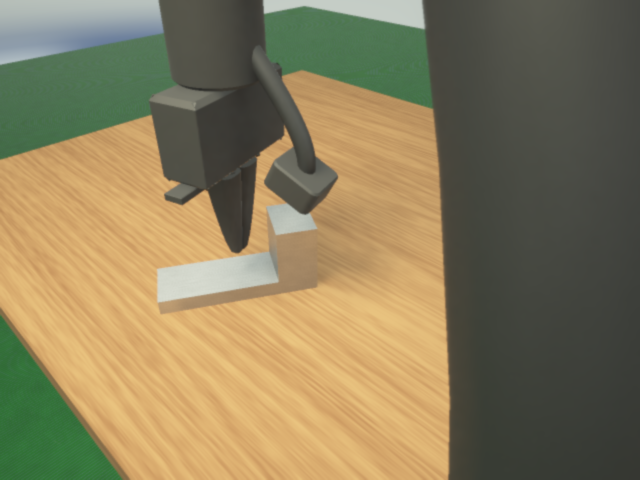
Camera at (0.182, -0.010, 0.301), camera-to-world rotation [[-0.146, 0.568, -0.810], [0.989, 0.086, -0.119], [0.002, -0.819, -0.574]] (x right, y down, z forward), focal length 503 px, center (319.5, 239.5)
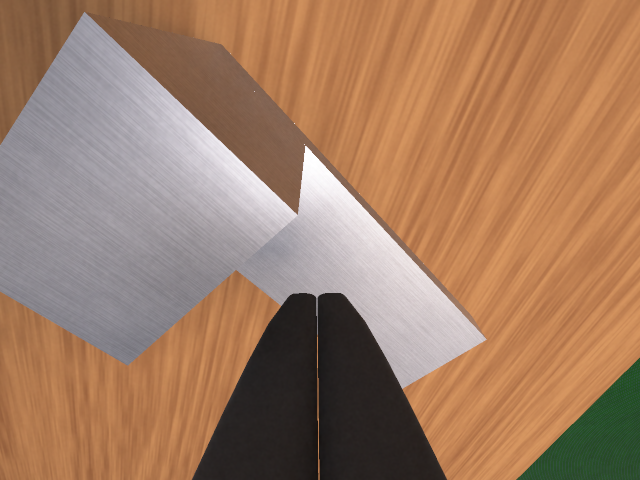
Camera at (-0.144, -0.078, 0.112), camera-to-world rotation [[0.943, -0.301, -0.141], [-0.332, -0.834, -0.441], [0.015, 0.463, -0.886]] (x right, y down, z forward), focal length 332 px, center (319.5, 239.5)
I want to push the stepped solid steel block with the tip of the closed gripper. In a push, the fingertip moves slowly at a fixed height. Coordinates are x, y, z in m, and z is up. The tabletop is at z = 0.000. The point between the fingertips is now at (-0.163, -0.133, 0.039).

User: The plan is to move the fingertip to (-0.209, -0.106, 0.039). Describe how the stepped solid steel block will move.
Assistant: It slides, and turns clockwise by about 15° (seen from above).

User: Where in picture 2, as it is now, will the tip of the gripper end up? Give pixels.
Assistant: (113, 274)

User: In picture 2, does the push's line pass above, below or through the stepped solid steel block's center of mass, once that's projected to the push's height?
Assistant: Below it

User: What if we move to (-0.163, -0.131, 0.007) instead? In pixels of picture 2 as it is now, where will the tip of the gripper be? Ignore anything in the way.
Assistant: (314, 243)

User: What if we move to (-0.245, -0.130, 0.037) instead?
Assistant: (68, 363)
